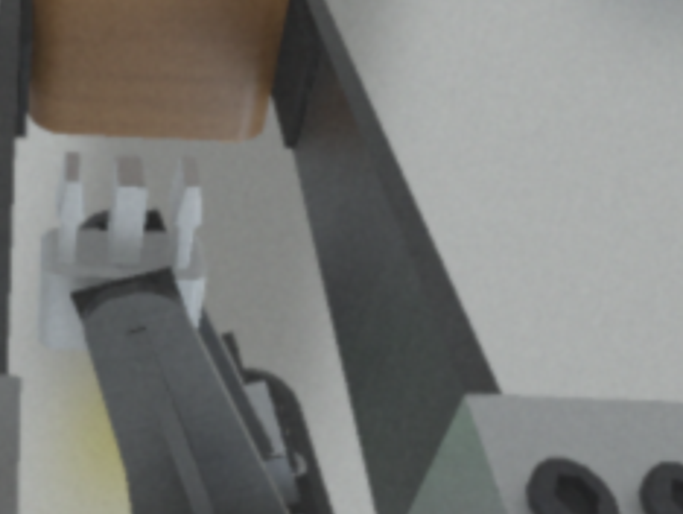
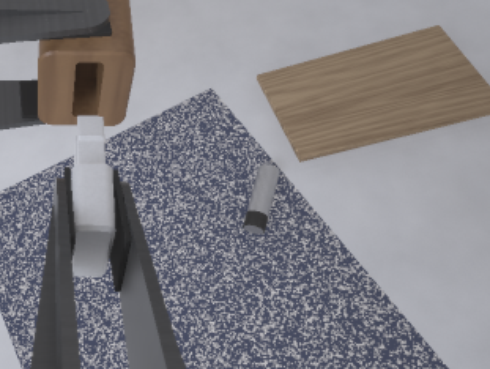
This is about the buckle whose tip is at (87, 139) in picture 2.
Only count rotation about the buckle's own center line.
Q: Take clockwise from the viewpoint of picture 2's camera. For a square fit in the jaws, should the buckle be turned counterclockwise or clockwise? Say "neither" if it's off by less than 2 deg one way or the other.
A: Clockwise
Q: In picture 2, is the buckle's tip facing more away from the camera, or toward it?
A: Away
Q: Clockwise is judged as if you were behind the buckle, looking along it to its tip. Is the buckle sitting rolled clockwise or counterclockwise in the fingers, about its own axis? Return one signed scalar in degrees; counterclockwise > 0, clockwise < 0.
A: +3.3
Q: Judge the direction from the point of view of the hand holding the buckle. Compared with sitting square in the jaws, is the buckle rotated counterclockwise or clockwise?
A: Counterclockwise
